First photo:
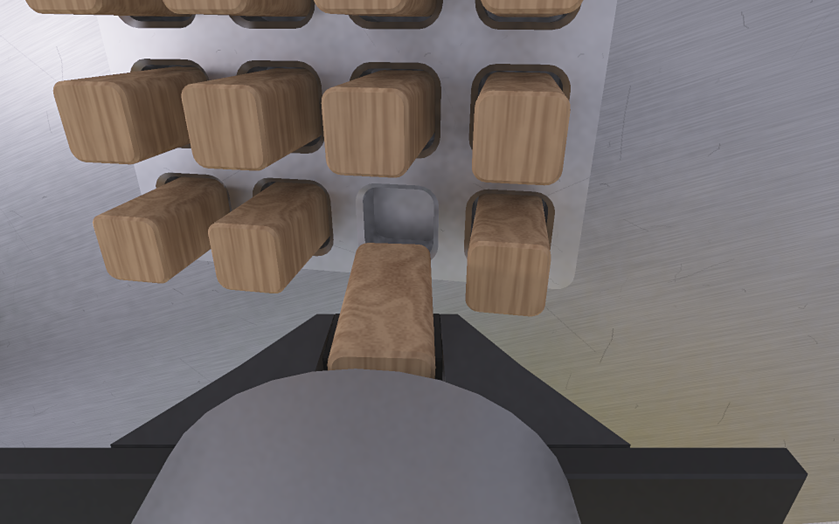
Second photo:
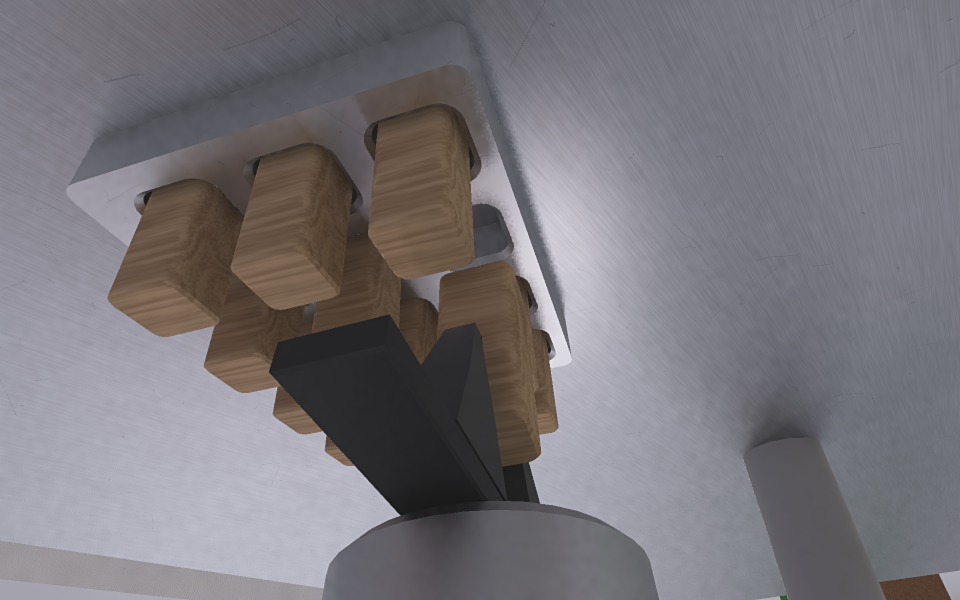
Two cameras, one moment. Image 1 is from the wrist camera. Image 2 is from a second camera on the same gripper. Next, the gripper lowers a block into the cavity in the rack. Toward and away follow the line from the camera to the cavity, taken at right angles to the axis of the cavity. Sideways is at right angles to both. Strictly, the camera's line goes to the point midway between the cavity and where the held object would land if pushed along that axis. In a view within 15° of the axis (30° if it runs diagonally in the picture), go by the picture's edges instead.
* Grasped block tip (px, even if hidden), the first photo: (393, 275)
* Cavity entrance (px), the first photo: (397, 224)
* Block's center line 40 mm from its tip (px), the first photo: (384, 358)
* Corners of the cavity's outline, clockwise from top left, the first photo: (360, 188), (433, 192), (432, 259), (363, 254)
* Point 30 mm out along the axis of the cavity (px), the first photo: (375, 261)
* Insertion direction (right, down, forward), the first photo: [0.17, -0.43, 0.89]
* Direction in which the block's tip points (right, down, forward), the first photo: [0.00, -0.46, 0.89]
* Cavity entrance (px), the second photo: (466, 239)
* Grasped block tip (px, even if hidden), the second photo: (482, 292)
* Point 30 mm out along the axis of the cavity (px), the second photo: (469, 312)
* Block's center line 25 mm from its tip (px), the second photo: (485, 356)
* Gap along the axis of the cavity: 26.9 mm
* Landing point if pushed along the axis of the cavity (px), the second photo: (478, 226)
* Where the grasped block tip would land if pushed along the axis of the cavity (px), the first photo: (409, 240)
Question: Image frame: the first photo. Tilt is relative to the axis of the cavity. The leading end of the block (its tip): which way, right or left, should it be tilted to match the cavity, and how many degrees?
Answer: Right, 9°
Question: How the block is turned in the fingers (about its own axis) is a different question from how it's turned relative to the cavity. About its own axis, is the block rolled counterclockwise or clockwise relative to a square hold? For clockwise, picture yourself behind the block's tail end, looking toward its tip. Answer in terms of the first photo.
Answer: Clockwise
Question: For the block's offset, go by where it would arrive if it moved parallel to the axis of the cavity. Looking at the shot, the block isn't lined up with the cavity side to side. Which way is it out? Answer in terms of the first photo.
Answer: Right
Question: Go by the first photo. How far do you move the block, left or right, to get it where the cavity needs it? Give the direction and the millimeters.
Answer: 6.4 mm left
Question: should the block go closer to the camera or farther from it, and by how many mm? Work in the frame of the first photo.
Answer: closer to the camera, 3.1 mm
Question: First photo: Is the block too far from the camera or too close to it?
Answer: Too far from the camera, by 3.1 mm.
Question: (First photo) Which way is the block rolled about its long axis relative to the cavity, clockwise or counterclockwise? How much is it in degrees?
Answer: Clockwise, 2°
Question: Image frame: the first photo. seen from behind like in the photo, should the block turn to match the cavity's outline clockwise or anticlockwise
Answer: anticlockwise
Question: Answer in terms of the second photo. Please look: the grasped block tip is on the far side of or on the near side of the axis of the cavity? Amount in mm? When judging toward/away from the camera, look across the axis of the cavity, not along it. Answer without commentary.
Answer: Near side, 5.7 mm
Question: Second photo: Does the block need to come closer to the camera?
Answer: No.
